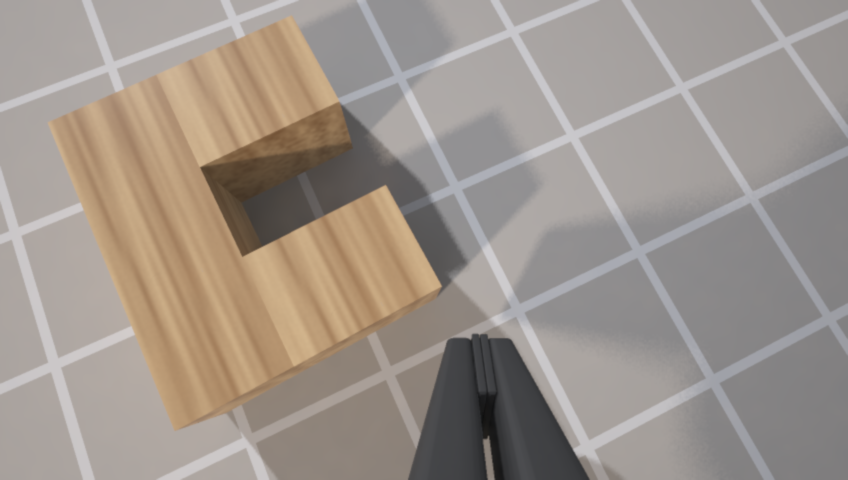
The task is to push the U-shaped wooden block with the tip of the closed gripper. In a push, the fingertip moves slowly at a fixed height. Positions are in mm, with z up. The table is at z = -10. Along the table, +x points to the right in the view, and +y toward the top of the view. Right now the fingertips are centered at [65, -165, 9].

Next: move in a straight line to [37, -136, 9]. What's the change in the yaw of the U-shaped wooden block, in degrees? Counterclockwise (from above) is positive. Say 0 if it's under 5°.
12

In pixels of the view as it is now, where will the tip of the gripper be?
[351, 231]
